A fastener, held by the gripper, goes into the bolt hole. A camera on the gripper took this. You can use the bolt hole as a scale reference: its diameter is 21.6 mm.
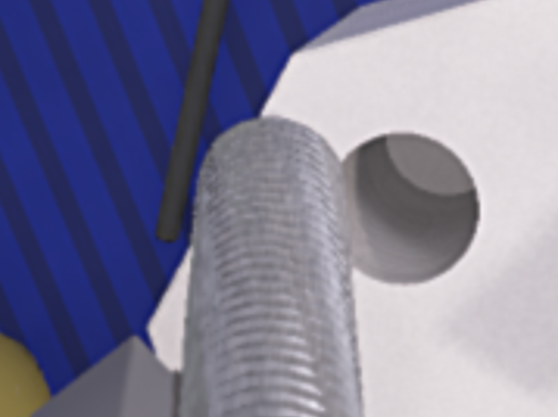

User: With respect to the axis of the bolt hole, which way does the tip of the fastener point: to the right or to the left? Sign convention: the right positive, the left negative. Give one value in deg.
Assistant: -10
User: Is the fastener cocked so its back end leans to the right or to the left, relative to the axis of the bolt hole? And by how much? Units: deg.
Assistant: right, 10°
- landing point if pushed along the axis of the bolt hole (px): (281, 171)
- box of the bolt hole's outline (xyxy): [325, 132, 479, 285]
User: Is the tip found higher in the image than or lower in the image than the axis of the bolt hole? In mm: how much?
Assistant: higher, 4.8 mm
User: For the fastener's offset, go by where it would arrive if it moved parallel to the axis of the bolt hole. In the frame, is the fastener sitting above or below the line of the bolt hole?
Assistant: Above
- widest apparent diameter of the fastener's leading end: 134 px
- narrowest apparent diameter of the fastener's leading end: 124 px
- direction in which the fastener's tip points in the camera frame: [0.01, -0.51, 0.86]
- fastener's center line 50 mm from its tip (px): (270, 354)
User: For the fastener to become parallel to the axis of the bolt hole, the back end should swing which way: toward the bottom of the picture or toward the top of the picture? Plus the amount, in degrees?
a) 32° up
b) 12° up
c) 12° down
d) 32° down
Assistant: b
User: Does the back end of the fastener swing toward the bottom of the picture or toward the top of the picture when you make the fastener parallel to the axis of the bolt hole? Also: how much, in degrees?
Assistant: up, 12°
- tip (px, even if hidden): (270, 182)
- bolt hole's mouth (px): (401, 209)
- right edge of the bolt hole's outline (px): (479, 212)
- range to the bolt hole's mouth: 26.1 cm
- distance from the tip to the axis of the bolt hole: 17.6 mm
